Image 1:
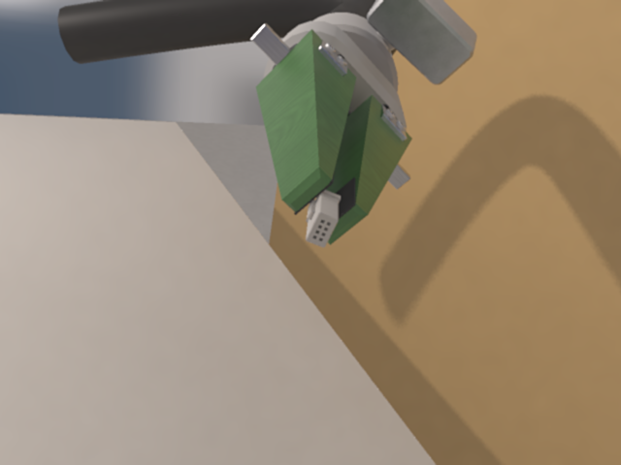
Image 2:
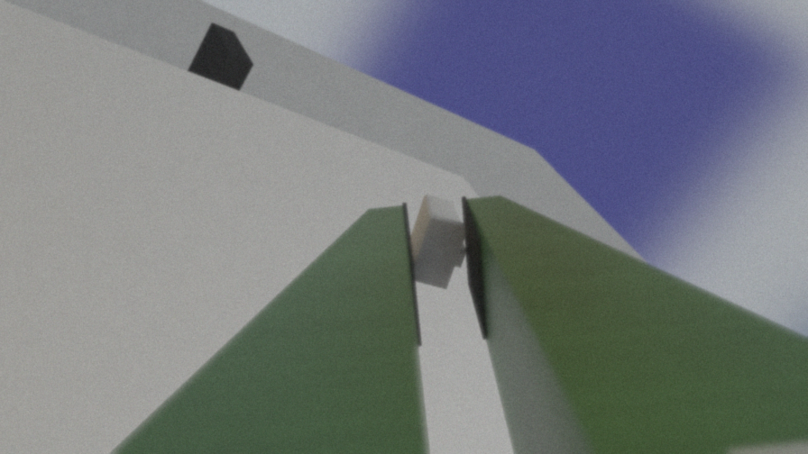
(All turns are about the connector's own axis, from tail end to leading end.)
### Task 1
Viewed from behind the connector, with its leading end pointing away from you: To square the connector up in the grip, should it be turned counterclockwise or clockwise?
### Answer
counterclockwise
